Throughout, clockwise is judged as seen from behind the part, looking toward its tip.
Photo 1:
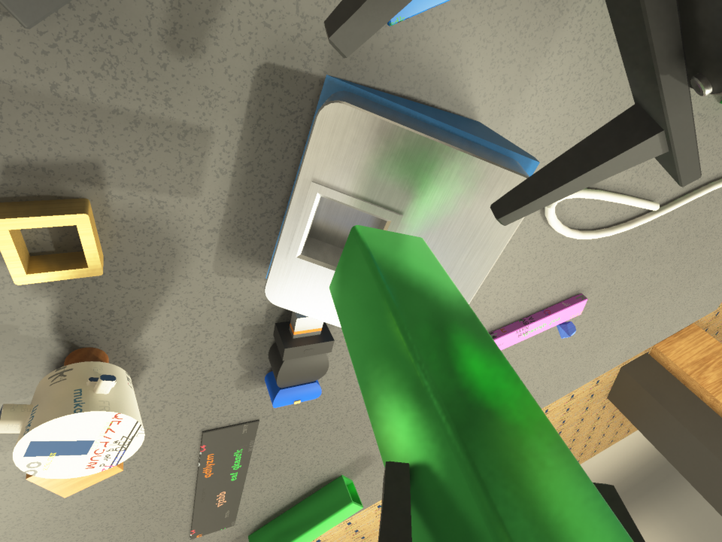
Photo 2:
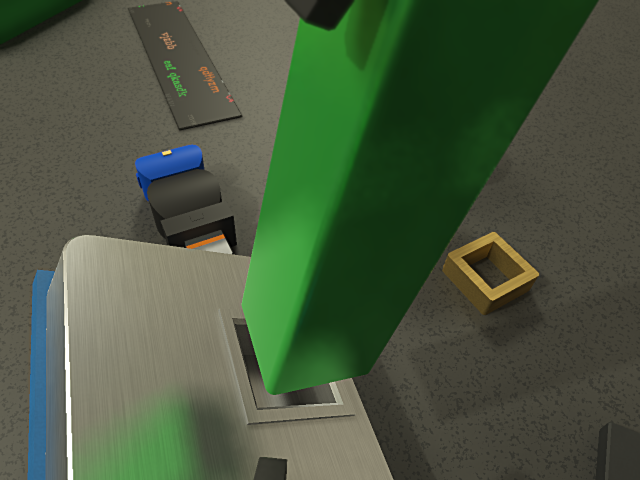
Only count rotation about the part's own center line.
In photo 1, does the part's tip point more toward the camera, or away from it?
away

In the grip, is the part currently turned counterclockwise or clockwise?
clockwise

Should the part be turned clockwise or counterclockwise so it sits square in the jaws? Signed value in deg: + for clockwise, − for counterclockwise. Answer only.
-17
